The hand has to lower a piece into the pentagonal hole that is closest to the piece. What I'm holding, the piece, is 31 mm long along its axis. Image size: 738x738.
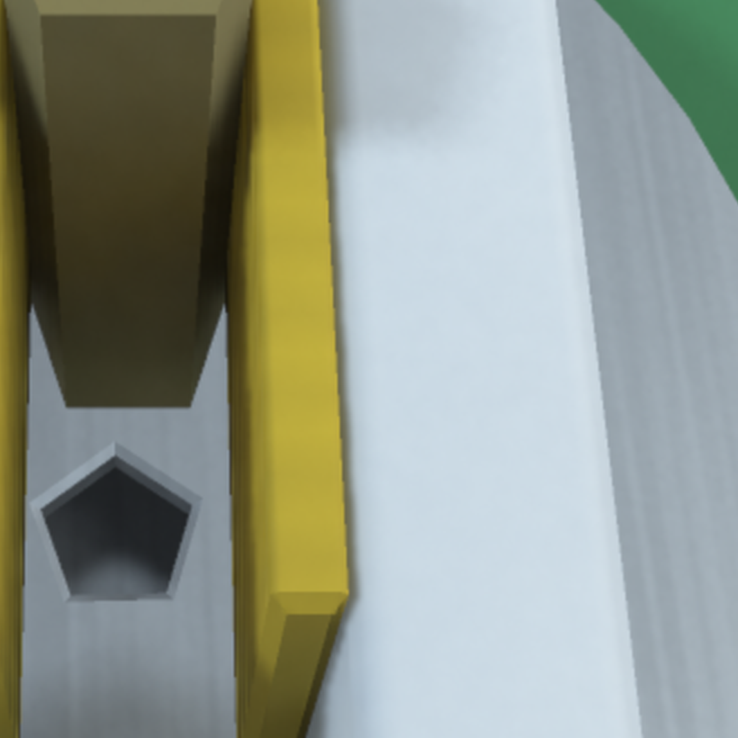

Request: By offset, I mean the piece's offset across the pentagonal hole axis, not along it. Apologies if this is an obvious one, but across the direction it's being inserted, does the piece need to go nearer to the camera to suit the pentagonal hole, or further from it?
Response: further
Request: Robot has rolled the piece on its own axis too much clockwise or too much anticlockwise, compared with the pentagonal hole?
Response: clockwise
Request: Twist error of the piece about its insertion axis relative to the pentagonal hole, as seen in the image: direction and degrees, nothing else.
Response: clockwise 2°
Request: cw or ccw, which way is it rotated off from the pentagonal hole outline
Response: cw
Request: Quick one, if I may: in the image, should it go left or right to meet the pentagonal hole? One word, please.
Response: left
